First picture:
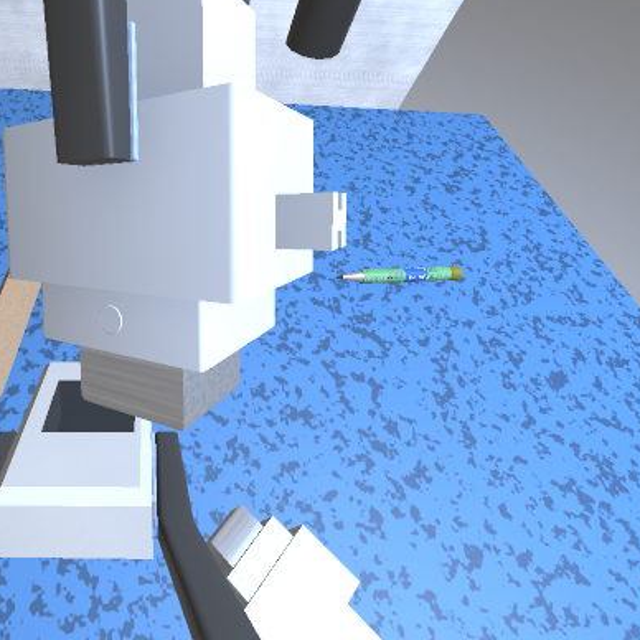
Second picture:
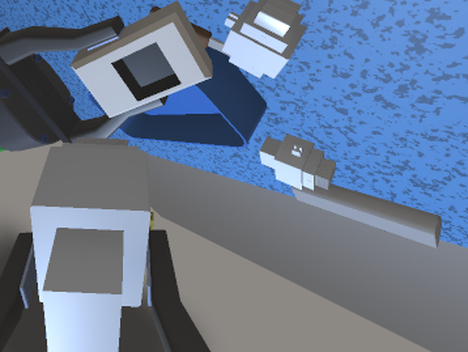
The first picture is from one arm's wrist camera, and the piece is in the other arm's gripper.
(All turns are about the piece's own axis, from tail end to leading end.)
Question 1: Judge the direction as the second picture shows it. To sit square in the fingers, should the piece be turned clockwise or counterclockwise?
counterclockwise
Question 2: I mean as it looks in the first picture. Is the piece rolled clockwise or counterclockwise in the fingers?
clockwise
